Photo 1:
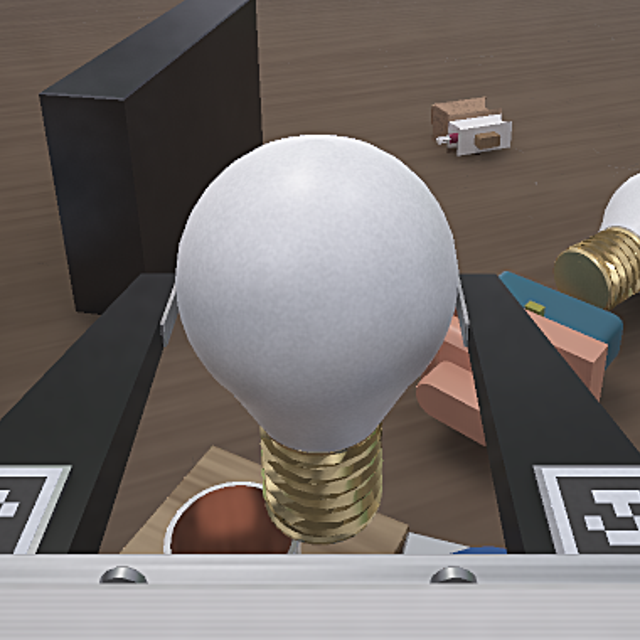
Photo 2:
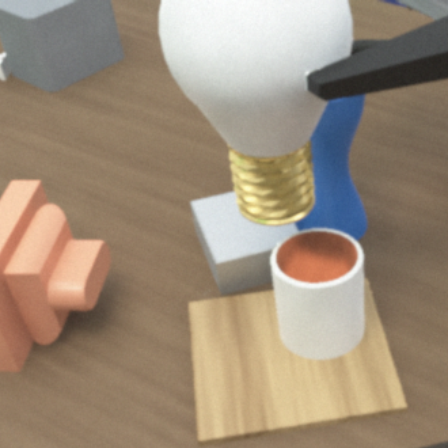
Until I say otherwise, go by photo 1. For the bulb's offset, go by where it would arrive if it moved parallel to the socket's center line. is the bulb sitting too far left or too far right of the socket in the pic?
too far right
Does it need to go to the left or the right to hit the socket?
left
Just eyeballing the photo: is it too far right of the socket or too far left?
It's too far right.
